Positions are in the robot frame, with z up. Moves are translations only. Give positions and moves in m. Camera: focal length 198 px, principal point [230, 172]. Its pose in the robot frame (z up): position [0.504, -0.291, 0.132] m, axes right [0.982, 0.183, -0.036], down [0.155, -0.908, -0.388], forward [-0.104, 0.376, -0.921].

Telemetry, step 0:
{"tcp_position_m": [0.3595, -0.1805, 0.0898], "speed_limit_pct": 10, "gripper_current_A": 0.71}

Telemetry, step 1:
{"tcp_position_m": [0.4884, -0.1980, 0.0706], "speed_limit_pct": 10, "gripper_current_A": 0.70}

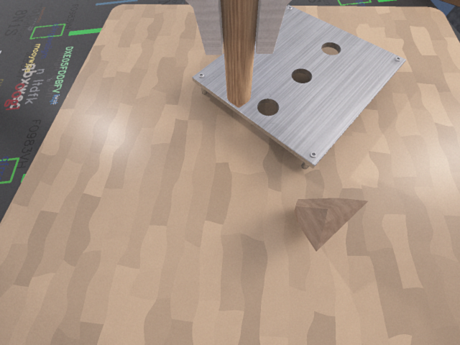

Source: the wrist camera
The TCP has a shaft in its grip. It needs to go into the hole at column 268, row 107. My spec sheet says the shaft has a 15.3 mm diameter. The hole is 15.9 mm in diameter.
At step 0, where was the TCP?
[0.3595, -0.1805, 0.0898]
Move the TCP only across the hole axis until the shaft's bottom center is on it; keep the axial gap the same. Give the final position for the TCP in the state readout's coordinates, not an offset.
[0.5085, -0.1890, 0.0706]
